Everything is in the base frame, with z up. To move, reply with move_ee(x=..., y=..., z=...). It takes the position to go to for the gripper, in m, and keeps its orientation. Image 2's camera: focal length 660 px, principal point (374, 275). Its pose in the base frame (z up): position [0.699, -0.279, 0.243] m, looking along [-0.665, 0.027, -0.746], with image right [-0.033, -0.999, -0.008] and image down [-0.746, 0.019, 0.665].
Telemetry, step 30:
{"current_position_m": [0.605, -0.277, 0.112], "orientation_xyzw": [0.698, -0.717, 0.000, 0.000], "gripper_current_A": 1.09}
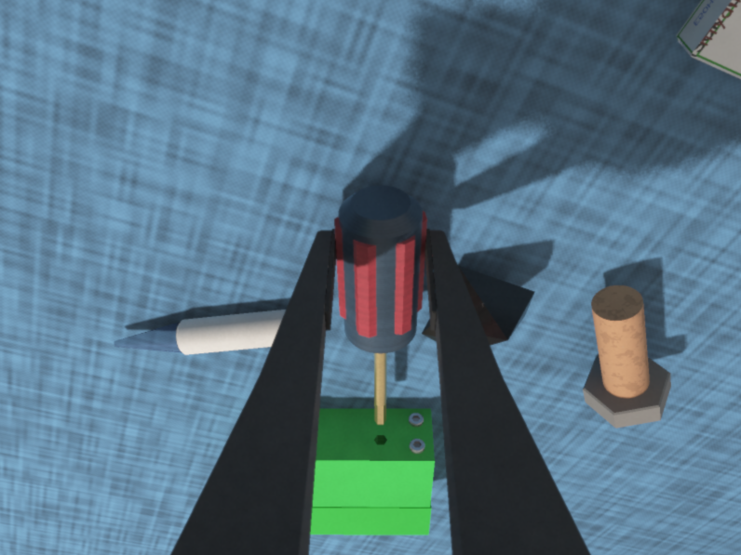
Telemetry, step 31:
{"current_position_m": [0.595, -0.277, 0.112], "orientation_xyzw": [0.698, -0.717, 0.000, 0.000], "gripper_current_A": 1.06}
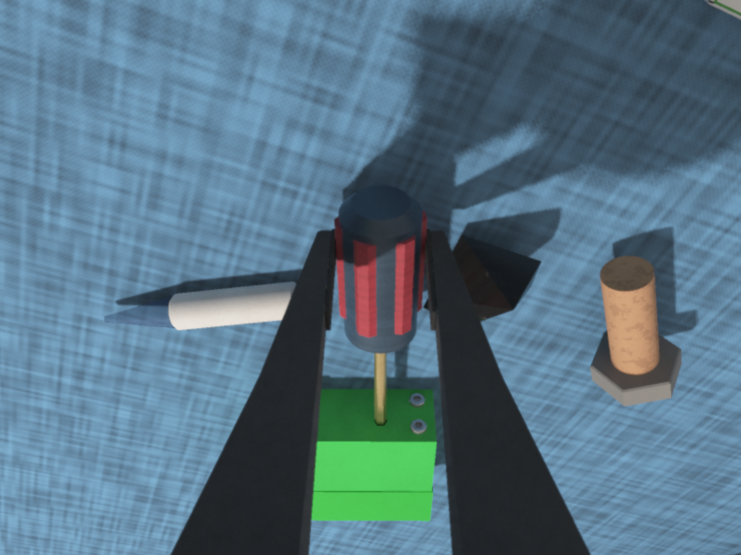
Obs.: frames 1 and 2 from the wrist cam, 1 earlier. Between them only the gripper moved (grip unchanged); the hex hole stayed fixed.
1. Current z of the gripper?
0.112

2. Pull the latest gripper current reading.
1.06 A

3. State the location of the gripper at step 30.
[0.605, -0.277, 0.112]
